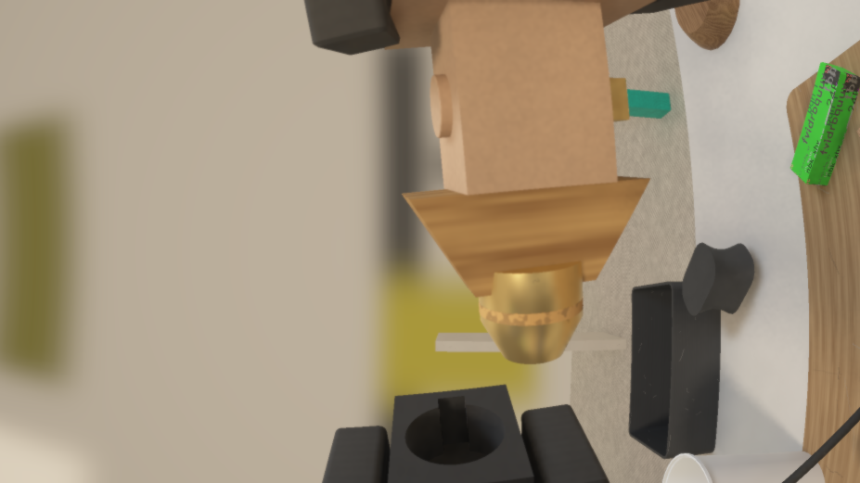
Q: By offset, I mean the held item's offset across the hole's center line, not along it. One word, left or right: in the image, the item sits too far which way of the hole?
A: right
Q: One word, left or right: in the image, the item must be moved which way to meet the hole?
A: left
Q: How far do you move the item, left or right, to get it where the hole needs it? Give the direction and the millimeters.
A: 12 mm left
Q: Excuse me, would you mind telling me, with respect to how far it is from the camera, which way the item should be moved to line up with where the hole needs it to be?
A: Nearer the camera
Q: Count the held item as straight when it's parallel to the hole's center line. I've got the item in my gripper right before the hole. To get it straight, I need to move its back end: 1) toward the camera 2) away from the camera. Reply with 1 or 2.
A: 1
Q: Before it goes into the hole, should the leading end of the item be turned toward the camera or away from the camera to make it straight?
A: away
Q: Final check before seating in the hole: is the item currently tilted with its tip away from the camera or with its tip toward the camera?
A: It is tilted with its tip 5° toward the camera.
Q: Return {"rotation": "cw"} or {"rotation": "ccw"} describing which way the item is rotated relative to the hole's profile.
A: {"rotation": "ccw"}
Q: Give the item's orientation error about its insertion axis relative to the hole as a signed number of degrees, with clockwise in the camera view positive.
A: -7°
